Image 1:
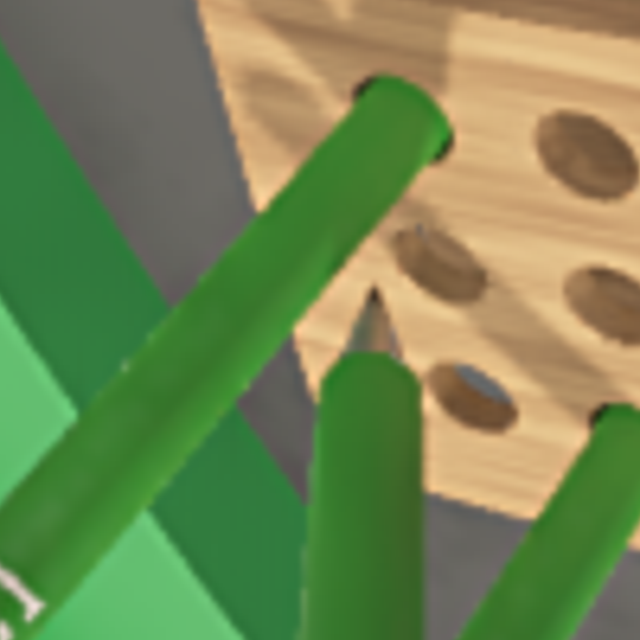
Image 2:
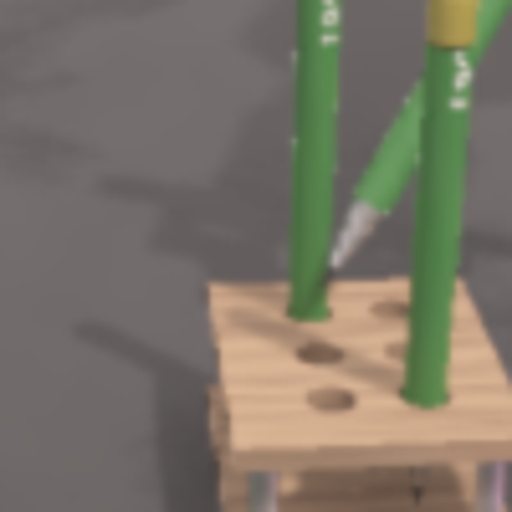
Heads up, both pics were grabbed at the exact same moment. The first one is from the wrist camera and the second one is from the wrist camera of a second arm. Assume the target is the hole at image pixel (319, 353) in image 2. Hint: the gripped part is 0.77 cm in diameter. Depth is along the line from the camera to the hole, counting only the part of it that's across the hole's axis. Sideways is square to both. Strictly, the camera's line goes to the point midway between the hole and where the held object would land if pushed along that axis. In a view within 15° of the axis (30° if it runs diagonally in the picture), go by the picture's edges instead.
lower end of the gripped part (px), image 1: (374, 289)
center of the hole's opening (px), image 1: (437, 267)
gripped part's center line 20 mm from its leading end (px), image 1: (370, 412)
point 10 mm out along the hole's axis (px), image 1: (379, 343)
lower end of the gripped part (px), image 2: (322, 286)
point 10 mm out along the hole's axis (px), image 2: (321, 304)
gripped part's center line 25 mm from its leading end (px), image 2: (391, 169)
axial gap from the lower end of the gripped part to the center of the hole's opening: 10 mm
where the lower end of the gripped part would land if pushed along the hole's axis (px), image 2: (320, 335)
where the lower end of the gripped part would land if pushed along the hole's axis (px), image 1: (435, 212)
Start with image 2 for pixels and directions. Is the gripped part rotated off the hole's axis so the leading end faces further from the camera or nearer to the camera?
nearer
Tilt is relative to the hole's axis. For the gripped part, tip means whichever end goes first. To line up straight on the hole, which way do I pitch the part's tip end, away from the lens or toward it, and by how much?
Away from the lens, 22°
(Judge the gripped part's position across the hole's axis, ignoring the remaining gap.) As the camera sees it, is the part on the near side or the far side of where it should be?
the far side
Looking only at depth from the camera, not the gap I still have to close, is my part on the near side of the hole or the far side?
It's on the far side.
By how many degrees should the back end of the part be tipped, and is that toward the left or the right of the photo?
28°, toward the left.
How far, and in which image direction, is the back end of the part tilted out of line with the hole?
28° to the right
